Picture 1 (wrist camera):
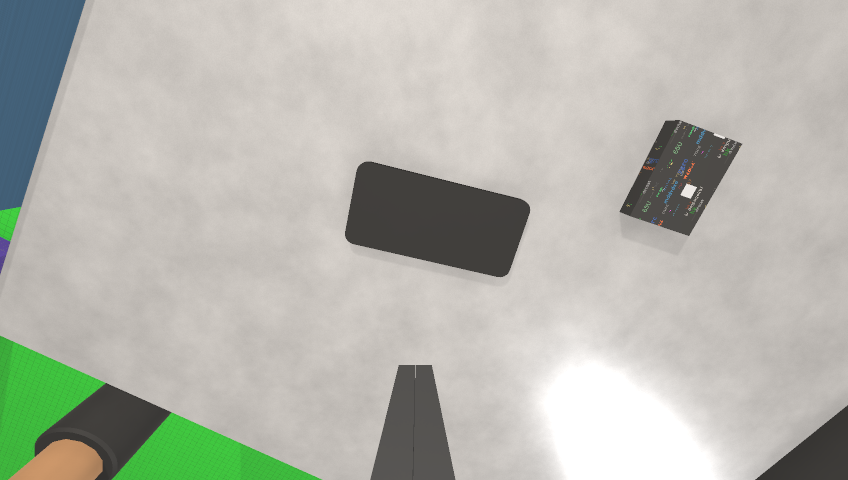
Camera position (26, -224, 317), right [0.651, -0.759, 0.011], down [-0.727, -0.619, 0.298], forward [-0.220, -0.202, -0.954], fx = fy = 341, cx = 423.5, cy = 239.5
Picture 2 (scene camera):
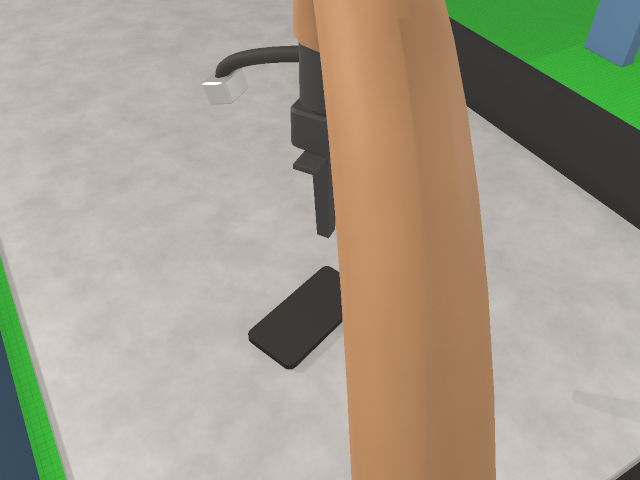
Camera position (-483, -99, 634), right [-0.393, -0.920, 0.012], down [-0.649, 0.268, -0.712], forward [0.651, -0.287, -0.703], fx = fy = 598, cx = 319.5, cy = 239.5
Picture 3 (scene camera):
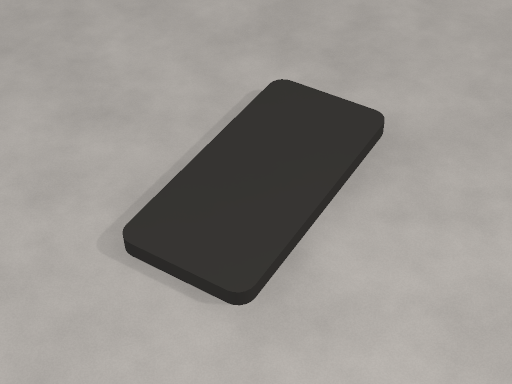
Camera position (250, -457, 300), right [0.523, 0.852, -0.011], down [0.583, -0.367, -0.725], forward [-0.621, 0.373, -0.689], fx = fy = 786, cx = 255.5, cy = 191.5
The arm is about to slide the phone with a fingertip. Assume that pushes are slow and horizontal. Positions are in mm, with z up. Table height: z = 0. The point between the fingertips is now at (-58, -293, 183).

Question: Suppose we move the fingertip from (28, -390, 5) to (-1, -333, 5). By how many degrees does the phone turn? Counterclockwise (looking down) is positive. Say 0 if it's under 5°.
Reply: 0
